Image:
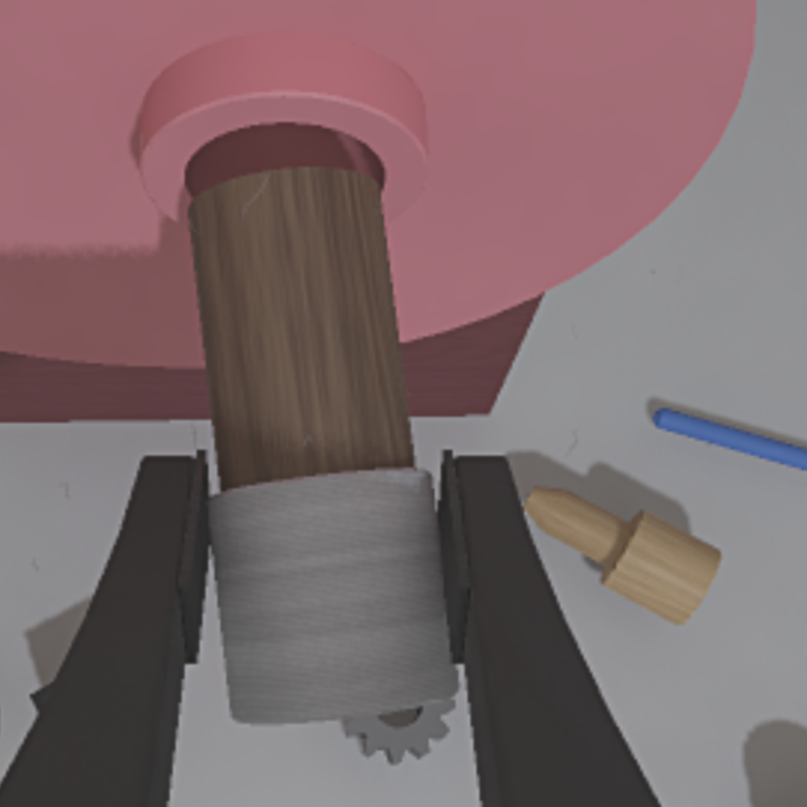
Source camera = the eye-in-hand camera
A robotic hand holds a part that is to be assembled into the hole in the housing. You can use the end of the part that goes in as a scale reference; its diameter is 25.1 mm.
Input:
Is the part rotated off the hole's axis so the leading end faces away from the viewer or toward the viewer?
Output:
toward
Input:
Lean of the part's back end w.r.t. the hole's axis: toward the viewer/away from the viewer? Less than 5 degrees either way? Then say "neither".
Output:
away
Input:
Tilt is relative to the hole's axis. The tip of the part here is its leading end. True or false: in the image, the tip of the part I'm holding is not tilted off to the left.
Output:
False
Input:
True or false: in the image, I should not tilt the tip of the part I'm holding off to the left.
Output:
True
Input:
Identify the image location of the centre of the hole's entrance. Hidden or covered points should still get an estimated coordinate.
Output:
(285, 181)
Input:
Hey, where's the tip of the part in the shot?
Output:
(284, 203)
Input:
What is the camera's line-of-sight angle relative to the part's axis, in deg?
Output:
72
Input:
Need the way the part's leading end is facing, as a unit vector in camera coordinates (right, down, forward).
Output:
[-0.12, -0.99, 0.08]
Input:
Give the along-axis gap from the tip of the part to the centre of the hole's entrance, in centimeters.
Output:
0.3
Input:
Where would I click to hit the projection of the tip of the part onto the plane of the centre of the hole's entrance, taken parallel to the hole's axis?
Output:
(283, 182)
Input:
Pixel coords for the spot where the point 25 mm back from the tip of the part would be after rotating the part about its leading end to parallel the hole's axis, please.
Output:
(286, 383)
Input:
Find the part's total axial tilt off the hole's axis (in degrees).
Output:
13
